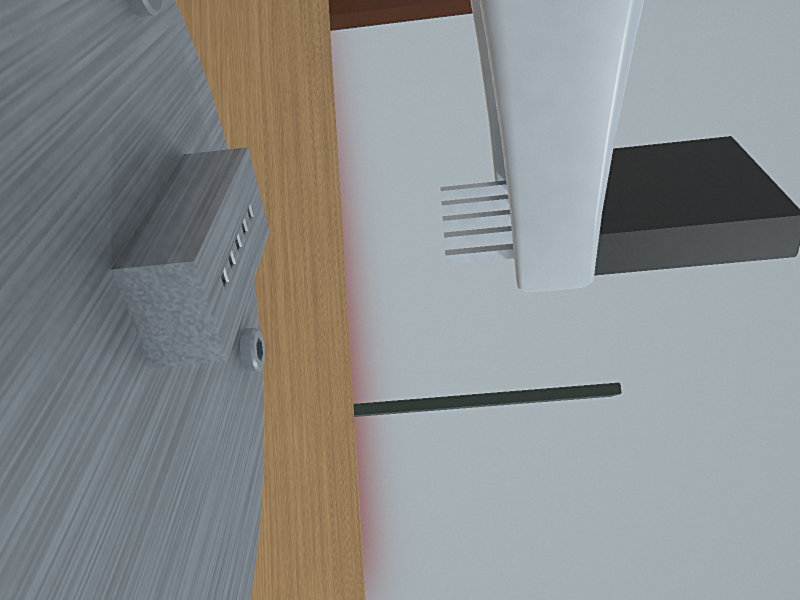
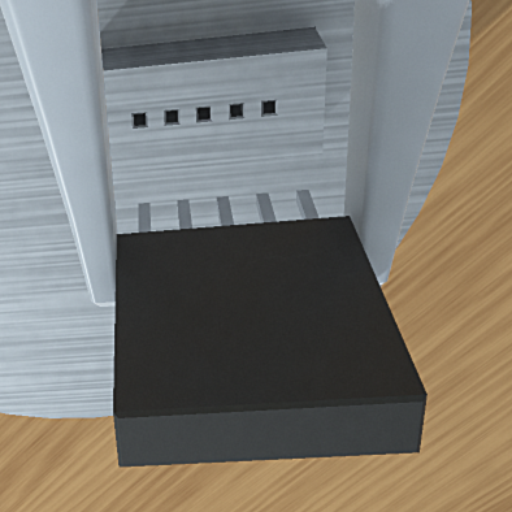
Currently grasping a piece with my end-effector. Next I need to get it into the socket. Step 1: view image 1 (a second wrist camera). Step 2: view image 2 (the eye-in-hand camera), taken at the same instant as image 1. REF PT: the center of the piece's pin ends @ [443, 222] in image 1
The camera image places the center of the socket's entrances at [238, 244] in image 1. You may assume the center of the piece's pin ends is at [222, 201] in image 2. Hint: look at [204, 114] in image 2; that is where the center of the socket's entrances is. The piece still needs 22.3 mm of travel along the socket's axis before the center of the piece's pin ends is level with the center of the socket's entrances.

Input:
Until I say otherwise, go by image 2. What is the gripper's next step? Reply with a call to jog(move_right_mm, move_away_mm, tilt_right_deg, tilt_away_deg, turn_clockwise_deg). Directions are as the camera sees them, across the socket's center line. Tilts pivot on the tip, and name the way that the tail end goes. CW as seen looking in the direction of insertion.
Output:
jog(-0.1, 0.0, 0, 0, 0)
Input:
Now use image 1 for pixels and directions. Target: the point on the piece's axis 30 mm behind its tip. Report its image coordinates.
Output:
[733, 194]
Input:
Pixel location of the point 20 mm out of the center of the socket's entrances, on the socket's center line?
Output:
[421, 226]
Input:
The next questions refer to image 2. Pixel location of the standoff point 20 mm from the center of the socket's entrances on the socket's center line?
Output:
[219, 191]
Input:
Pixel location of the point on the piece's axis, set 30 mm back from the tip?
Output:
[261, 405]
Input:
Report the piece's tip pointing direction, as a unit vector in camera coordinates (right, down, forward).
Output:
[0.06, -0.58, 0.82]
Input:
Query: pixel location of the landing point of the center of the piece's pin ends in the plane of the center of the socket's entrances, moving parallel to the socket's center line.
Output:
[205, 113]
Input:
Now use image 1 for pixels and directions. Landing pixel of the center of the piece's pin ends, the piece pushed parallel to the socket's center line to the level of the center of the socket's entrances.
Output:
[238, 243]
